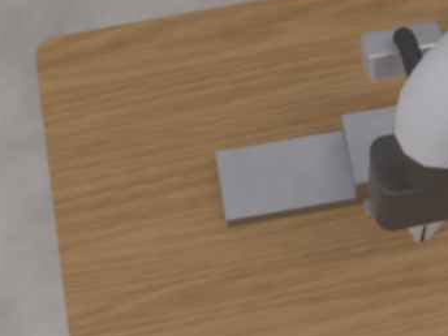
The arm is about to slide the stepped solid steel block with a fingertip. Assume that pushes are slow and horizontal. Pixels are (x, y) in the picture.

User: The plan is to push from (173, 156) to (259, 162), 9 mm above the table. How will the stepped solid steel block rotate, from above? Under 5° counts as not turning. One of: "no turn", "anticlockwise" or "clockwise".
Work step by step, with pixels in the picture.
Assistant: In the picture, it goes mostly right.
The center of mass is at (337, 165).
The push's line passes through the center of mass.
Pushing right, through the center of mass, slides it with almost no turn.
Answer: no turn
